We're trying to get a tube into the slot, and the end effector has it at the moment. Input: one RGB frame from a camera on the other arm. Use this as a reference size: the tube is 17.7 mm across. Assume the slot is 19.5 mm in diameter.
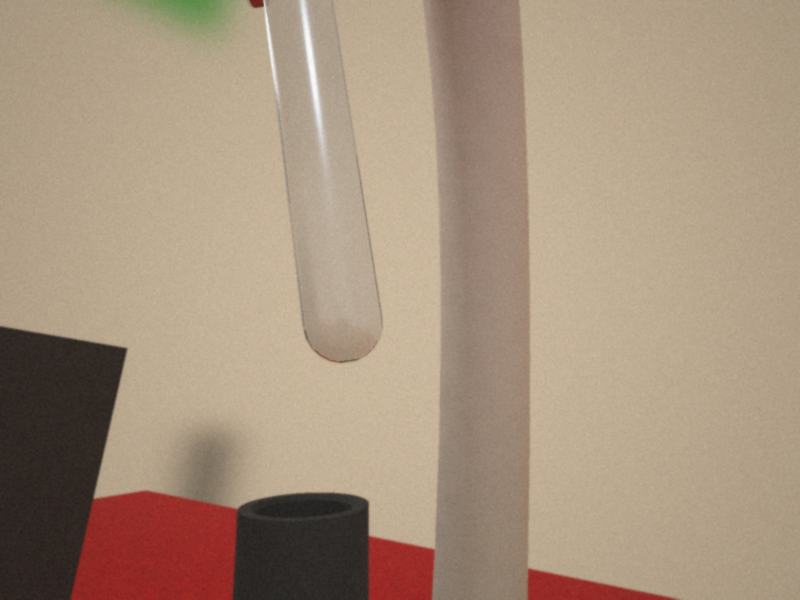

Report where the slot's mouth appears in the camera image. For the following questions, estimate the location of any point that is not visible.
(304, 504)
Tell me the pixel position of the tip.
(348, 362)
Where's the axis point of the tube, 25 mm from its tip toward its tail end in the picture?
(333, 253)
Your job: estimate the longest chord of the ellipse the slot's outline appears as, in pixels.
98
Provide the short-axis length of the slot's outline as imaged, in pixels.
21
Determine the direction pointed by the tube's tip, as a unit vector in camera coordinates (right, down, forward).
[0.16, 0.97, -0.20]
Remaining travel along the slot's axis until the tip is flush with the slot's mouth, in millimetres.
28.7 mm
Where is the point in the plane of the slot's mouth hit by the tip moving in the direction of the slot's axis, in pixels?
(347, 503)
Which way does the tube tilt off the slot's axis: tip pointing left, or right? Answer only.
Right
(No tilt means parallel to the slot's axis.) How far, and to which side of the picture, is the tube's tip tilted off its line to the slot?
8° to the right
